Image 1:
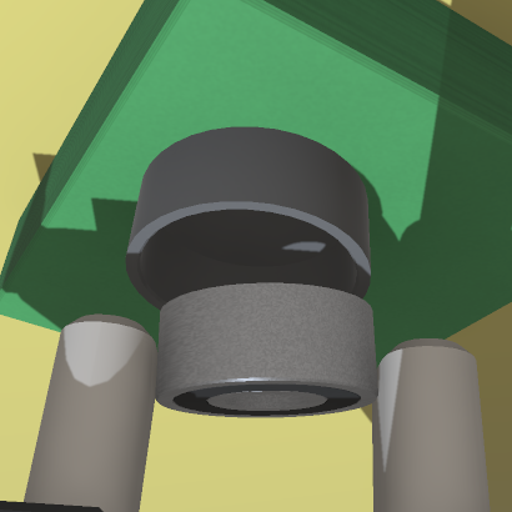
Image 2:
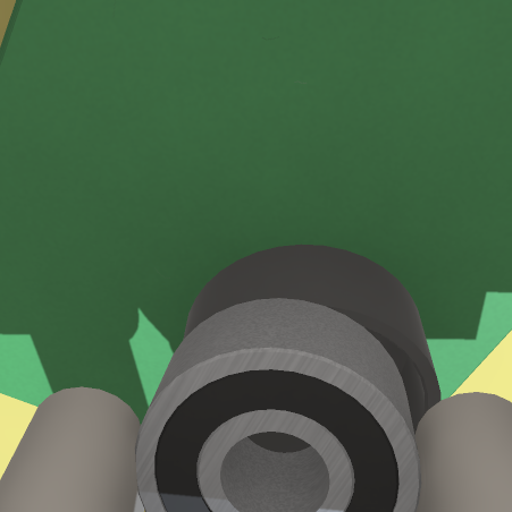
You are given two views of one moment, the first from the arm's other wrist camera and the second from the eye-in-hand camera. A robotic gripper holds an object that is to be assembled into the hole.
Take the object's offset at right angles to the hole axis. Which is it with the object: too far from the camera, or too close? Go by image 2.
Too close to the camera, 4 mm.
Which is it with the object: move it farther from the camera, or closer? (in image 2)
Move it farther from the camera, 4 mm.
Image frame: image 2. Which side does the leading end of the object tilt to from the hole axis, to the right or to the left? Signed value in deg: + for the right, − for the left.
+4
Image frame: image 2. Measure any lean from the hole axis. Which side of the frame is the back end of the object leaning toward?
Left
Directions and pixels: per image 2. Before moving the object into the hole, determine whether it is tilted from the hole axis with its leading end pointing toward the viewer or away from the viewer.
away
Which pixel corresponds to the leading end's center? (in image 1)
x=266, y=316
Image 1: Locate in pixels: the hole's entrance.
x=248, y=277
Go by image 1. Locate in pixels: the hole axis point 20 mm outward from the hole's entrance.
x=237, y=407
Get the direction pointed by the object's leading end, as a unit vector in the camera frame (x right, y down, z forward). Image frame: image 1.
[-0.01, -0.91, 0.42]
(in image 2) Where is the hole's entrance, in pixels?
x=305, y=411
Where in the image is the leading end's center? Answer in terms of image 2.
x=282, y=412
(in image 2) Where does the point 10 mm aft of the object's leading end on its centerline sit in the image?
x=276, y=464
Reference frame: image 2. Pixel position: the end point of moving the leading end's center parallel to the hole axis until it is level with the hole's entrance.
x=282, y=388
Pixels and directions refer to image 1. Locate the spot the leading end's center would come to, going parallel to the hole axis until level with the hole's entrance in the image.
x=268, y=293
